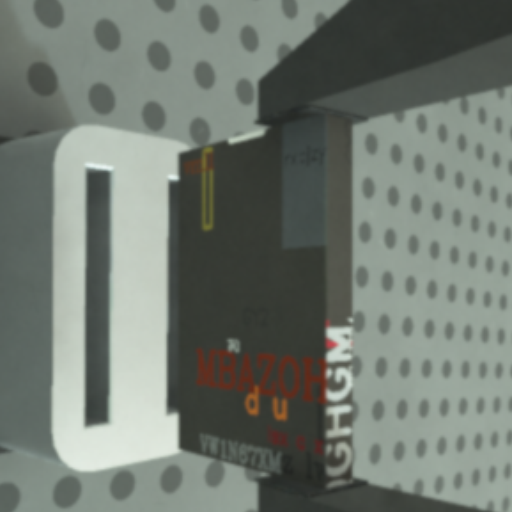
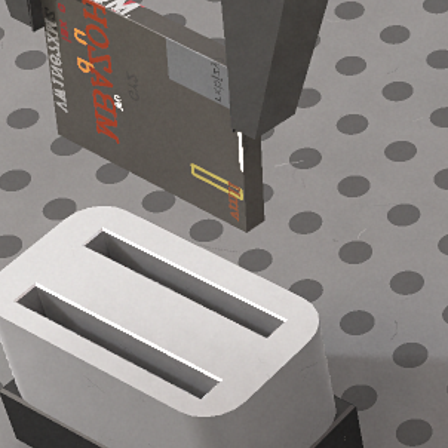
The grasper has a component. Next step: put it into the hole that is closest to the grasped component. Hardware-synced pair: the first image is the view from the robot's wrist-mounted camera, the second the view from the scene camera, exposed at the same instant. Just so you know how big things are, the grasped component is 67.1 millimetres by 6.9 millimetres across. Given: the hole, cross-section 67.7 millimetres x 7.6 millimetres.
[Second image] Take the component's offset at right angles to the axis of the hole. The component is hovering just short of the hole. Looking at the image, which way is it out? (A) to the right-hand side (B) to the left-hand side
A
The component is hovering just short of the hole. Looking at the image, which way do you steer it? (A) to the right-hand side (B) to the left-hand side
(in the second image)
B
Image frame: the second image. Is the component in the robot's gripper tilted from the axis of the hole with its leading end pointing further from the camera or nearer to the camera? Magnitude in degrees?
3.7 deg nearer
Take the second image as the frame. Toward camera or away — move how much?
1 mm toward the camera.
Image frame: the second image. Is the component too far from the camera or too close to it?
Too far from the camera, by 1 mm.
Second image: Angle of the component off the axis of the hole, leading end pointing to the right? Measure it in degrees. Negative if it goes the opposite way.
-7.4
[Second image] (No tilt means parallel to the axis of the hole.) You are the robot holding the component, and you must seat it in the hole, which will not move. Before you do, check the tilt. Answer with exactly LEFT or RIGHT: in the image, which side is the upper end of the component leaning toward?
RIGHT
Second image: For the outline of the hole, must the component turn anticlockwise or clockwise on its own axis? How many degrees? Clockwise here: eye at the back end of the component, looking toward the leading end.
0.5 deg anticlockwise
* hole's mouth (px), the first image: (99, 297)
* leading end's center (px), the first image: (190, 301)
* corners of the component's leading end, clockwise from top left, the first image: (177, 153), (203, 157), (203, 445), (177, 449)
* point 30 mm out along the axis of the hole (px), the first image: (172, 300)
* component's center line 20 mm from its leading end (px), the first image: (242, 301)
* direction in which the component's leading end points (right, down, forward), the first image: [-0.67, 0.00, 0.75]
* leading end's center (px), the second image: (159, 177)
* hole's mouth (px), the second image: (182, 281)
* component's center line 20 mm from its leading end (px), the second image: (154, 115)
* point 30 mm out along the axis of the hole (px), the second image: (162, 202)
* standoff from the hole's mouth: 38 mm
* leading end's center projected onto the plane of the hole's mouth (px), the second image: (185, 279)
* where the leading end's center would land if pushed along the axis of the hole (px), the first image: (94, 297)
